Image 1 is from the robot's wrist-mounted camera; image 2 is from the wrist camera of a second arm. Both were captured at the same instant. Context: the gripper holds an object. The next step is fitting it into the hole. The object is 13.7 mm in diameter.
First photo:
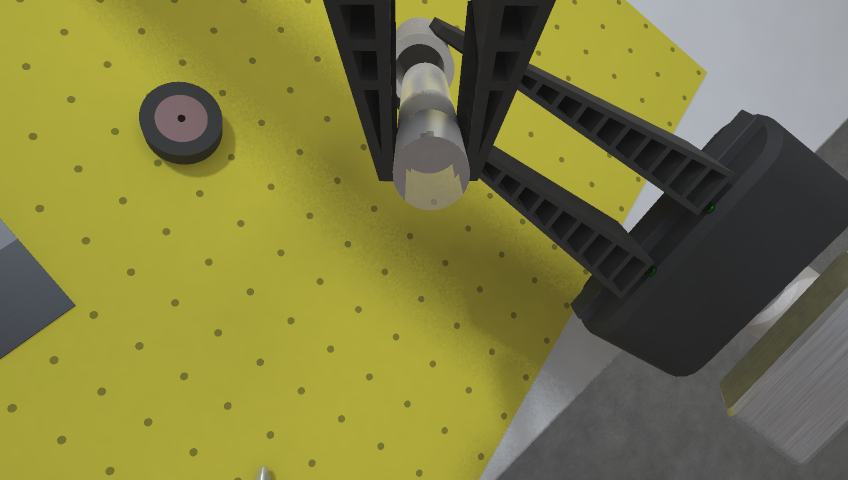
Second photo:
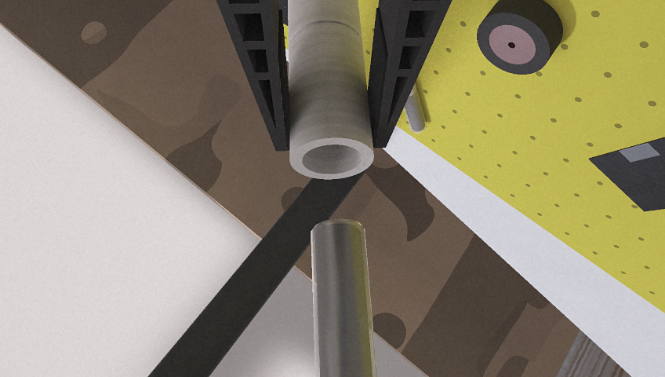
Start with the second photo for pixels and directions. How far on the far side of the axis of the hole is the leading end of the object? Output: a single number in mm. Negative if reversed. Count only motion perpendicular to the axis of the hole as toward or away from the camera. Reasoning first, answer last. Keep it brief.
Leading end at (337, 228), hole at (332, 160)
Gap along the axis ≈ 20.7 mm
Pushed straight in, it lands at (333, 156)
Its miss has a component of 3.3 px nearer to the camera
Scale that way ≈ 1.8 px/mm
Offset = 3.3 / 1.8 = 1.8 mm
Answer: -1.8
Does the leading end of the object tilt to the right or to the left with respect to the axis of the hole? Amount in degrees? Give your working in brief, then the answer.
Leading end at (337, 228)
30 mm back along its center line: (344, 352)
If it were straight, that would be at (344, 352)
The difference has a component of 0.0 px to the left
At about 4.42 px/mm, that's 0.0 / 4.42 = 0.0 mm
Its tail end leans asin(0.0 / 30) = 0° that way
Answer: 0°
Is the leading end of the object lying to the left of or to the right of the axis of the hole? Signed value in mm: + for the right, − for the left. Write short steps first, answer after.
Leading end at (337, 228), hole at (332, 160)
Gap along the axis ≈ 20.7 mm
Pushed straight in, it lands at (333, 156)
Its miss has a component of 1.6 px to the right
Scale that way ≈ 3.65 px/mm
Offset = 1.6 / 3.65 = 0.4 mm
Answer: 0.4
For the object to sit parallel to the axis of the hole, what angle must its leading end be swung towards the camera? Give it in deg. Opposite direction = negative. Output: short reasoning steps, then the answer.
If it were straight, the object would be seen about 69° from end-on
It's seen about 69° from end-on
Its tail end leans 69 - 69 = 0°
Answer: 0
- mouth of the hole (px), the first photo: (419, 69)
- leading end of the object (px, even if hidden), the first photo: (424, 85)
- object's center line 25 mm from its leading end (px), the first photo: (426, 102)
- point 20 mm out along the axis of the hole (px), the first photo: (420, 80)
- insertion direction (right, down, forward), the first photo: [-0.01, -0.42, 0.91]
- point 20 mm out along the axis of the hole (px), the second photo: (335, 228)
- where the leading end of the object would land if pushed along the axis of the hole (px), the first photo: (423, 73)
